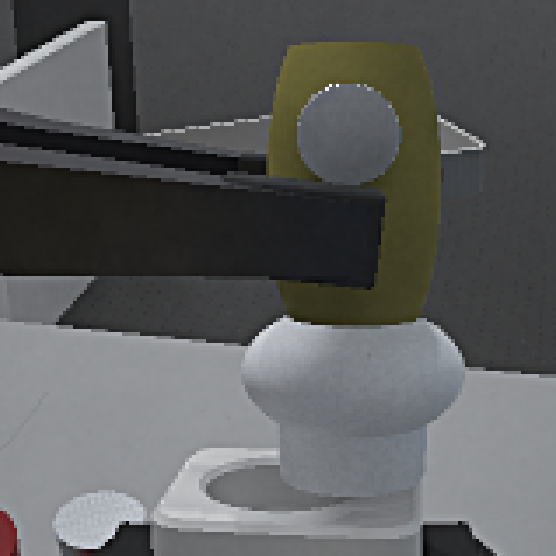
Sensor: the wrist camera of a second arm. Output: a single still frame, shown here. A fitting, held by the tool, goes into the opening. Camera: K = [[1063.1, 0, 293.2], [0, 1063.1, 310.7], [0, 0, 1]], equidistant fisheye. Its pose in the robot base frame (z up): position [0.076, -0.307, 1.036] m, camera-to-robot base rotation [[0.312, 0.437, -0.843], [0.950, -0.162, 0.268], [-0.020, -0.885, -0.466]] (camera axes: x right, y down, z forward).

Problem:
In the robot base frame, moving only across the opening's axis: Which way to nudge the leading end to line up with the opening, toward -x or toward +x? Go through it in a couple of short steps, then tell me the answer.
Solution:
Move to the right ≈ -10.5 mm, along [0.33, 0.94, -0.01]
Move further from the camera ≈ -0.7 mm, along [-0.90, 0.31, -0.30]
x: -10.5 × 0.33 + -0.7 × -0.9 = -2.8 mm
Answer: -x
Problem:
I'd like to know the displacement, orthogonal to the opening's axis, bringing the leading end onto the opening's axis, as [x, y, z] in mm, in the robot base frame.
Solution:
[-2.9, -10.1, 0.4]
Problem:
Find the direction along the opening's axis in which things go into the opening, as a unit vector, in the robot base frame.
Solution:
[0.27, -0.11, -0.96]
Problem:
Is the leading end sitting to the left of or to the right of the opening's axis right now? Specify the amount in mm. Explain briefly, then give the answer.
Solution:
Leading end at (351, 475), opening at (280, 482)
Gap along the axis ≈ 0.8 mm
Pushed straight in, it lands at (351, 480)
Its miss has a component of 71.1 px to the right
Scale that way ≈ 6.79 px/mm
Offset = 71.1 / 6.79 = 10.5 mm
Answer: 10.5 mm right
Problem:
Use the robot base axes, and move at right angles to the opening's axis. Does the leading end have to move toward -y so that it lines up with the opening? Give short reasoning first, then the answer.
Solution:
Move to the right ≈ -10.5 mm, along [0.33, 0.94, -0.01]
Move further from the camera ≈ -0.7 mm, along [-0.90, 0.31, -0.30]
y: -10.5 × 0.94 + -0.7 × 0.31 = -10.1 mm
Answer: Yes
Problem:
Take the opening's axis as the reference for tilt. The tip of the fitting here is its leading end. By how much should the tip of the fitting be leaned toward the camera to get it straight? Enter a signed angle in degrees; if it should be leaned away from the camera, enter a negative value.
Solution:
-3°
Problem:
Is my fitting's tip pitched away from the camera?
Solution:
No.
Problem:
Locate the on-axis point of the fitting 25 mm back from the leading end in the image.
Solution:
(353, 307)
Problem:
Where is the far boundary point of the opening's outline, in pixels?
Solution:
(283, 458)
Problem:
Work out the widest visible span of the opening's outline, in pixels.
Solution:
150
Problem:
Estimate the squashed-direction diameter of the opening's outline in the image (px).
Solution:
51
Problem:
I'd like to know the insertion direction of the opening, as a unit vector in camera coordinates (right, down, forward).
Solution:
[0.00, 0.98, 0.18]
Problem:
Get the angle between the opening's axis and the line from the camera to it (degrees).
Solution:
70
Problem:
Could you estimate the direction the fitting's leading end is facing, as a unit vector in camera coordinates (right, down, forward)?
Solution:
[0.00, 0.99, 0.14]
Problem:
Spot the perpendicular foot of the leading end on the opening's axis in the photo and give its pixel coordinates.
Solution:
(280, 476)
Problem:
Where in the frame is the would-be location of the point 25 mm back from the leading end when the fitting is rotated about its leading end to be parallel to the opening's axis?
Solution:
(354, 308)
